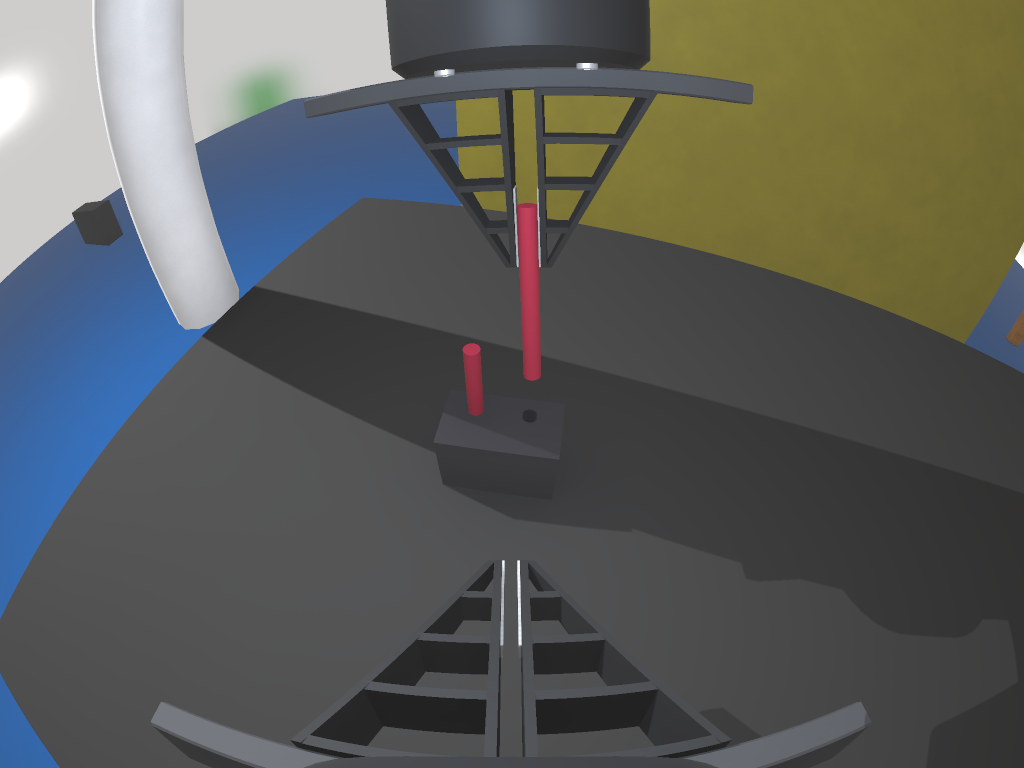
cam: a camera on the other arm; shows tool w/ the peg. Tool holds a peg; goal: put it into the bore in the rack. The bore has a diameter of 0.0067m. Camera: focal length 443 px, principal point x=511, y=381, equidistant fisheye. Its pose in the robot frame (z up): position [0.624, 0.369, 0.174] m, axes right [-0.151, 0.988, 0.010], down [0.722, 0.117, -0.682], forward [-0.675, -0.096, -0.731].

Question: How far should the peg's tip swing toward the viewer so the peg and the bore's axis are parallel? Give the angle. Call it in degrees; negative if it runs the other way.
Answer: -10

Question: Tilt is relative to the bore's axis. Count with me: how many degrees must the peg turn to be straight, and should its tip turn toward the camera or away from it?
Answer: 10 degrees, away from the camera.
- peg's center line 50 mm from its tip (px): x=528, y=244

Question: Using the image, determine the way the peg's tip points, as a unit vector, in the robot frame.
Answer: [0.17, 0.08, -0.98]
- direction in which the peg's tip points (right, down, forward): [0.05, 0.80, 0.59]

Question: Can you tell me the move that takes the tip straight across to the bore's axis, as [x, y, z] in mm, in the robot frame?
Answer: [-0.1, 0.0, 0.0]
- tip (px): x=532, y=375

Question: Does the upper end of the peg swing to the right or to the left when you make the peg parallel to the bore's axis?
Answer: right

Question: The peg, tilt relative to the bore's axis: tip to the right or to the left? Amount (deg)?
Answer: right, 4°

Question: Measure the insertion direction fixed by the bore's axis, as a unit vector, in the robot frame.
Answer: [0.00, 0.00, -1.00]
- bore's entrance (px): x=529, y=415
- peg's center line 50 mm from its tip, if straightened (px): x=539, y=256

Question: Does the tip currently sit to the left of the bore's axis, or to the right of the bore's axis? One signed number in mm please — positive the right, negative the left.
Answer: 0.0
